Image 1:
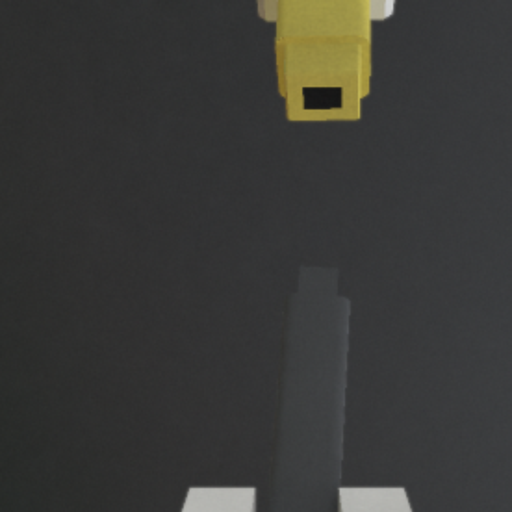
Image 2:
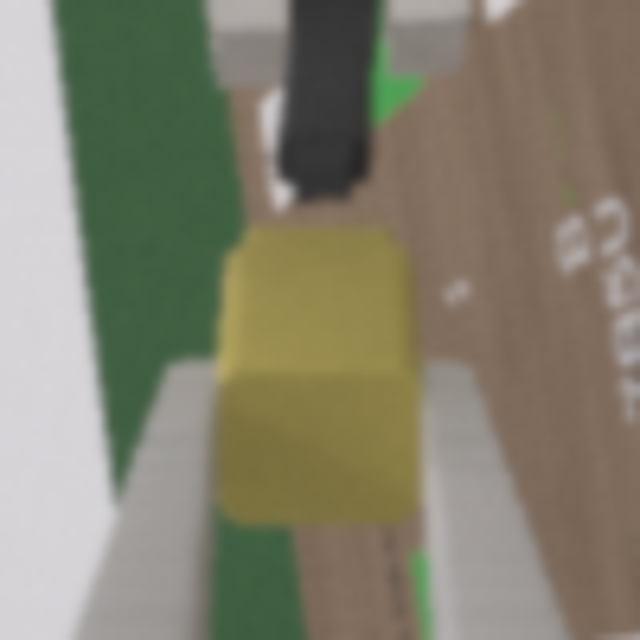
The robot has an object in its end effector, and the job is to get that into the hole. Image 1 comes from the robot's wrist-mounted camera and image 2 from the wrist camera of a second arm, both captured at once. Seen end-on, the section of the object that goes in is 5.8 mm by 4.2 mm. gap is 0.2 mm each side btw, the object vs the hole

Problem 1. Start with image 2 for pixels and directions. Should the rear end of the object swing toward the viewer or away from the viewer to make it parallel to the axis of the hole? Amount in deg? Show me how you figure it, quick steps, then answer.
Tip at [320, 184]
30 mm back along its center line: [330, 67]
If it were straight, that would be at [320, 66]
The difference has a component of 0.4 px away from the viewer
At about 8.53 px/mm, that's 0.4 / 8.53 = 0.0 mm
Its rear end leans asin(0.0 / 30) = 0° that way
Answer: 0°
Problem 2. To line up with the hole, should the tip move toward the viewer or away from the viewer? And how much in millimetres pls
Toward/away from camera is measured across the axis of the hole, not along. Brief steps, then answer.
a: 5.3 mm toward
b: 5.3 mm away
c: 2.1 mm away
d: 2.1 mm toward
Image 2: tip at [320, 184], hole at [319, 279]
Image 1: tip at [318, 275], hole at [322, 98]
Let g be the gap along the axis, d the offset away from image 2's camera, and s the offset to the right in image 2
s ≈ 0.1 mm
In image 2 it looks 9.2 mm out along the axis: 0.46 g - 0.89 d = 9.2
In image 1 it looks 25.2 mm out along the axis: 0.71 g + 0.7 d + 0.03 s = 25.2
Solving: g = 30.3 mm, d = 5.3 mm
Answer: a
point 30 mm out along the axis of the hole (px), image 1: [318, 253]
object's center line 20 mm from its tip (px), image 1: [311, 391]
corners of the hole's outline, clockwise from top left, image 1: [302, 87], [342, 87], [342, 108], [303, 109]
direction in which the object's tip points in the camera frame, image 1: [0.07, -0.91, 0.40]
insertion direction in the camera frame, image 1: [0.03, -0.91, 0.40]
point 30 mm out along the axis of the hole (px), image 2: [319, 134]
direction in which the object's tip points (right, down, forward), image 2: [-0.03, 0.40, -0.92]
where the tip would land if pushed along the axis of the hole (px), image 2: [321, 335]
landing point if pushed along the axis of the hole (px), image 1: [322, 122]
